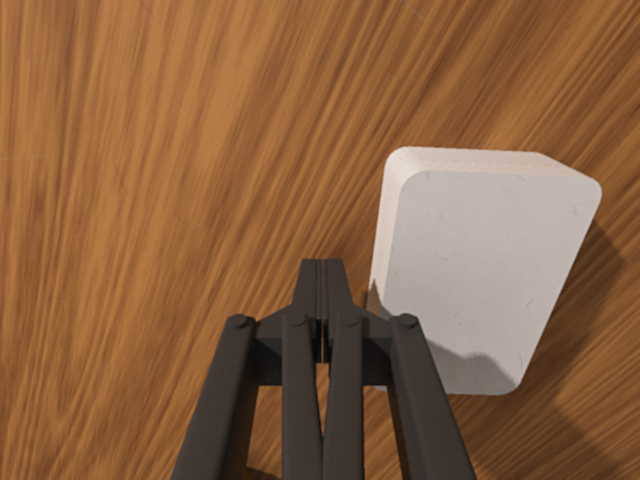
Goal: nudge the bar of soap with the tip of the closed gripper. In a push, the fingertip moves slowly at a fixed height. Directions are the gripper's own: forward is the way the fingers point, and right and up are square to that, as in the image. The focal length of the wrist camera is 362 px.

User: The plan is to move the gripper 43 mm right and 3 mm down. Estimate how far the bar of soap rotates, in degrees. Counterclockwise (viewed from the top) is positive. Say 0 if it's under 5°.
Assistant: 0

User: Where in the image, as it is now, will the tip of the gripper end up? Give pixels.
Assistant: [439, 286]
